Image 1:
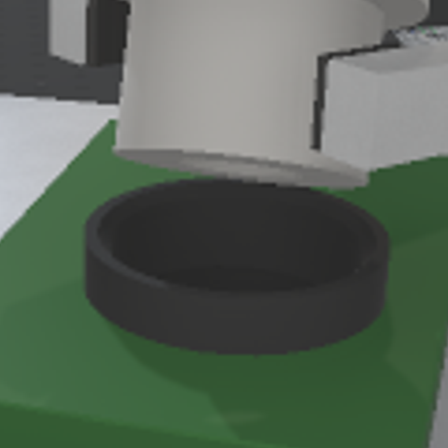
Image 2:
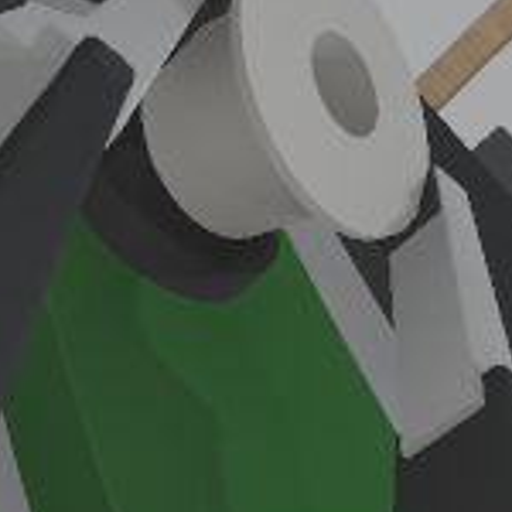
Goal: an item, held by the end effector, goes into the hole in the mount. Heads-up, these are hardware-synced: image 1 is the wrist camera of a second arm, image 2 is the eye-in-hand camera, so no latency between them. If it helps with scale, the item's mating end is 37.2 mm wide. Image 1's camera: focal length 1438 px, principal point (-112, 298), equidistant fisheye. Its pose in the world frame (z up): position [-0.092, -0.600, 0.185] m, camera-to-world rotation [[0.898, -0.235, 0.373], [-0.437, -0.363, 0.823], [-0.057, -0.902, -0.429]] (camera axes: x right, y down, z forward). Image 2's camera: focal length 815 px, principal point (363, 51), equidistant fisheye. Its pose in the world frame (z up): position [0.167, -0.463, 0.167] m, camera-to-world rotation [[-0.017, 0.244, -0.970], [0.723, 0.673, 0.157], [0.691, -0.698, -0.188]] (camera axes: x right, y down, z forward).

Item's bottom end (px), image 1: (240, 168)
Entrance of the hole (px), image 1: (237, 232)
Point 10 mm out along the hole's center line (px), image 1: (240, 168)
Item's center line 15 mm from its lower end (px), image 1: (251, 66)
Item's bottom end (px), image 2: (219, 135)
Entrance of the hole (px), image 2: (185, 173)
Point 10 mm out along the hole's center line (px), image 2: (220, 136)
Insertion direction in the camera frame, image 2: [-0.69, 0.70, 0.19]
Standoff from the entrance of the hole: 10.0 mm
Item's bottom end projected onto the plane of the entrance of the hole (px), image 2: (184, 172)
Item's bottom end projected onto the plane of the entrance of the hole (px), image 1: (237, 232)
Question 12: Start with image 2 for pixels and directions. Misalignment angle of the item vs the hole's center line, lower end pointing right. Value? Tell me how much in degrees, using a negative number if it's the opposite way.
-18.4
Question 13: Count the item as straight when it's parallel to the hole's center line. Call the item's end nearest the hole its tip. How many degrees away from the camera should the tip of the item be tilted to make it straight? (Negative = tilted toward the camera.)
-18.7°
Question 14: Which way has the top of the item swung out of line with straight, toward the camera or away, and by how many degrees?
Toward the camera, 18.7°
